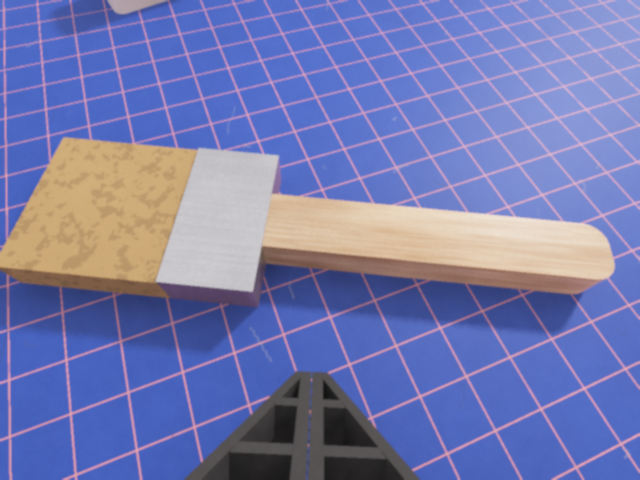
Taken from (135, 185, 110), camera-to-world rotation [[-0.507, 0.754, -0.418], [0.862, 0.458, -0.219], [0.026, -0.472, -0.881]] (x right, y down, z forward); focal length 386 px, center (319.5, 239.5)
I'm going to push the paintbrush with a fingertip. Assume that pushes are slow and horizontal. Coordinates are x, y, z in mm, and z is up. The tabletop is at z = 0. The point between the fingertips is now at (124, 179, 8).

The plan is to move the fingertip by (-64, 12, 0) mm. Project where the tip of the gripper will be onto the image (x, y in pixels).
(451, 221)

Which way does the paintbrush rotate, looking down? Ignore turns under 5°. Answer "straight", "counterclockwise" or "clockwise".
counterclockwise

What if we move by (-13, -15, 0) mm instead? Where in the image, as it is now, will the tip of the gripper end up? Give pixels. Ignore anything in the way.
(288, 314)
